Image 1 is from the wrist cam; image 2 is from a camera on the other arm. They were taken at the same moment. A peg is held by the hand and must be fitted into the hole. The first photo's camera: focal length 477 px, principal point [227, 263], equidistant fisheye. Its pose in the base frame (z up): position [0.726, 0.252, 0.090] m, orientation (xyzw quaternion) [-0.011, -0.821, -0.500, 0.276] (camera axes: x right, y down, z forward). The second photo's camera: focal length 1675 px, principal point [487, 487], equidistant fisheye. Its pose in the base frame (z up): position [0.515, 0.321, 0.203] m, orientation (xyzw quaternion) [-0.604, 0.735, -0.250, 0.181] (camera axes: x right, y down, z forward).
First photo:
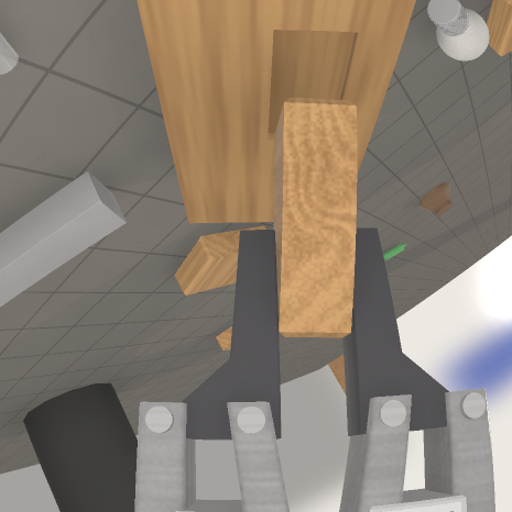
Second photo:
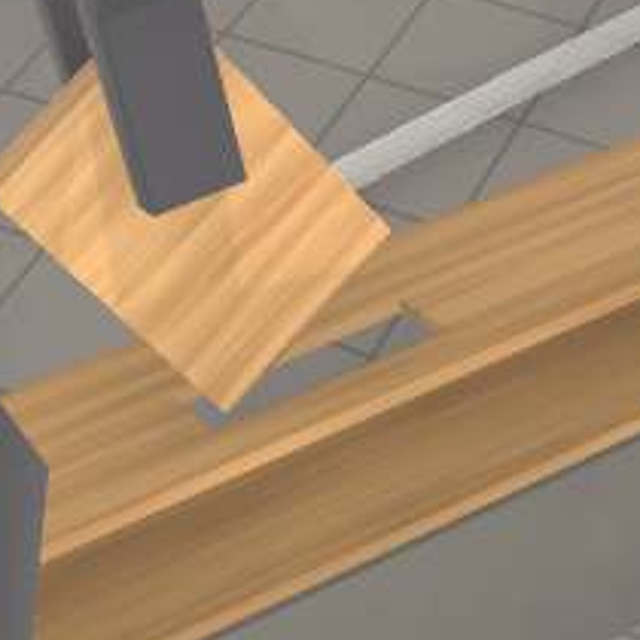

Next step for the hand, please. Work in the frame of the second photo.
Swing the peg's back end 27° right and 6° away from the camera, pivoting on its leading end. Then guide it straight in.

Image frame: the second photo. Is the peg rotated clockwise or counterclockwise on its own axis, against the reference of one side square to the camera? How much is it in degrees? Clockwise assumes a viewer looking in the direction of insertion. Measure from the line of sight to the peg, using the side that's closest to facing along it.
counterclockwise, 5°
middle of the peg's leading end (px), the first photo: [309, 116]
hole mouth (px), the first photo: [307, 91]
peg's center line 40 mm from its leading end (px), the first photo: [305, 310]
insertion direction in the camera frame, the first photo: [0.00, -0.93, 0.38]
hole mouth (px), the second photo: [310, 362]
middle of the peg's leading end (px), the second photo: [296, 314]
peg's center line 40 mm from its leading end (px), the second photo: [83, 107]
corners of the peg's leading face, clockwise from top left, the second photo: [354, 225], [386, 240], [234, 408], [208, 387]
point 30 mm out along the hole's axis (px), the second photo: [250, 152]
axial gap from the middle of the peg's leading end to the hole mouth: 7 mm
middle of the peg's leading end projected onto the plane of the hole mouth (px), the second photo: [309, 361]
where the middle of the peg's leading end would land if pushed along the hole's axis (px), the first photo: [306, 91]
